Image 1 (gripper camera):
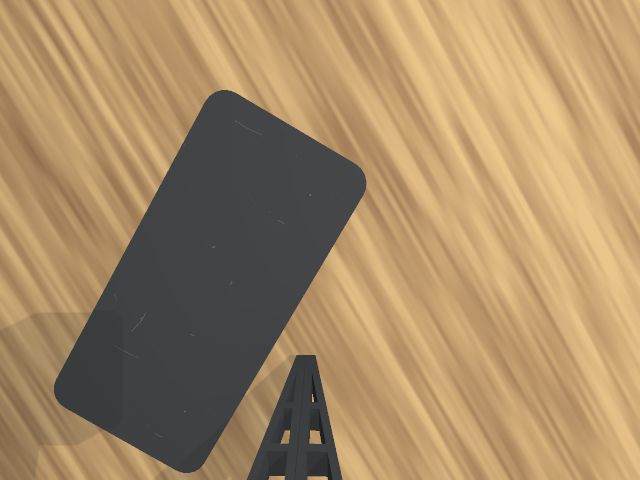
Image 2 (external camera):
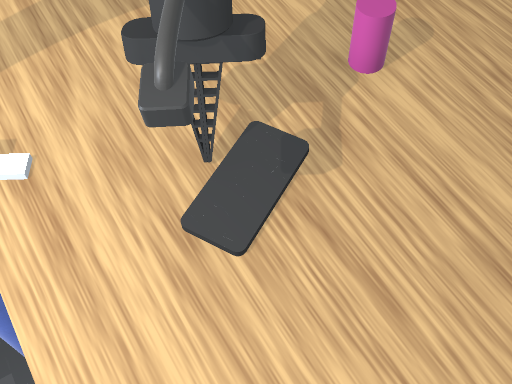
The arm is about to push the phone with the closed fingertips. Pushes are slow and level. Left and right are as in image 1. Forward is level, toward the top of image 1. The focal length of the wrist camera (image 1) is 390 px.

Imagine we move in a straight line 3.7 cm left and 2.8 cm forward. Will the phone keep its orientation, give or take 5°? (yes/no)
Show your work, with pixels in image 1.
The push goes from [306, 364] to [217, 298].
In image 1, it goes mostly left.
The center of mass is at [207, 288].
The push's line passes through the center of mass.
Pushing left, through the center of mass, slides it with almost no turn.
Answer: yes

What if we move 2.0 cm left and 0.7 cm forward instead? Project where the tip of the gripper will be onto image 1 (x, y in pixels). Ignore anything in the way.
[258, 347]

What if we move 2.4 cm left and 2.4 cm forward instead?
[249, 306]

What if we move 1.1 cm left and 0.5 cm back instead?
[280, 375]

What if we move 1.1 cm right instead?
[332, 364]
